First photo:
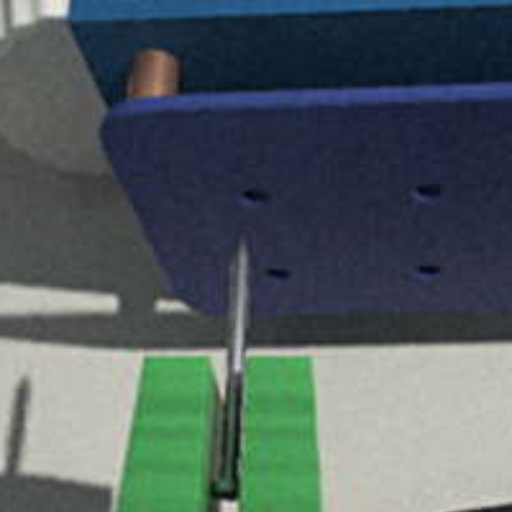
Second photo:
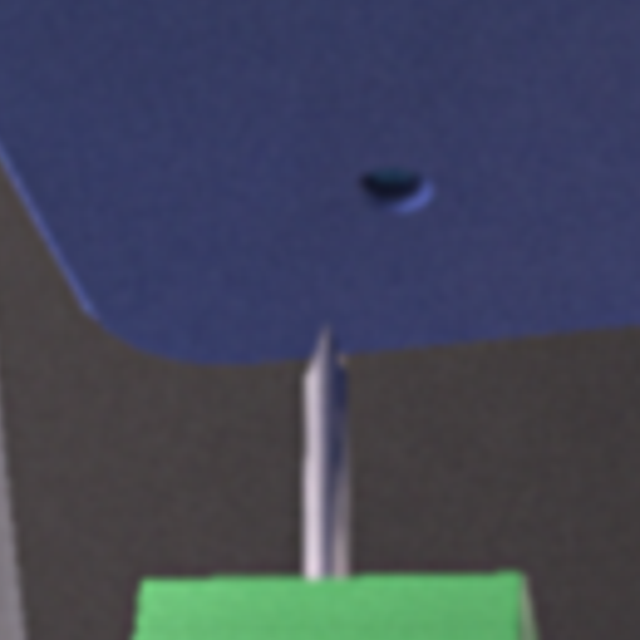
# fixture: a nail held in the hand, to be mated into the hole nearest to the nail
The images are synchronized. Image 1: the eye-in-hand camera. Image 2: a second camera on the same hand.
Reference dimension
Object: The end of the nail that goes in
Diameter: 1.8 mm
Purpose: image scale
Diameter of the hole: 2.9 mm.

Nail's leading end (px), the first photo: [242, 237]
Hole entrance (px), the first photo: [255, 198]
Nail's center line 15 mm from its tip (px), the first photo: [235, 365]
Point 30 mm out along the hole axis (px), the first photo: [243, 450]
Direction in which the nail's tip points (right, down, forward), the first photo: [0.00, -0.91, 0.42]
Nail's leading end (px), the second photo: [328, 327]
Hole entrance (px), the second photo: [392, 190]
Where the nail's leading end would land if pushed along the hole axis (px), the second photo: [330, 205]
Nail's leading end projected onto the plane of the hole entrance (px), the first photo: [245, 183]

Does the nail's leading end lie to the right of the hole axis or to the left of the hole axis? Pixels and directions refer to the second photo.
Left

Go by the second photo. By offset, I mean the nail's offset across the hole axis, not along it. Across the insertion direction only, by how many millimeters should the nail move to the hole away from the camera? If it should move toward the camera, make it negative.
-1.3 mm

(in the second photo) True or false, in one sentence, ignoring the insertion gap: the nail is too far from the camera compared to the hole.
True, it is too far from the camera.

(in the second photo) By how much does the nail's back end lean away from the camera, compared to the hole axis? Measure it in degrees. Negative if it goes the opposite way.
0.0

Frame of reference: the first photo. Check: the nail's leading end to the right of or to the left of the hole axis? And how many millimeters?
1.2 mm left
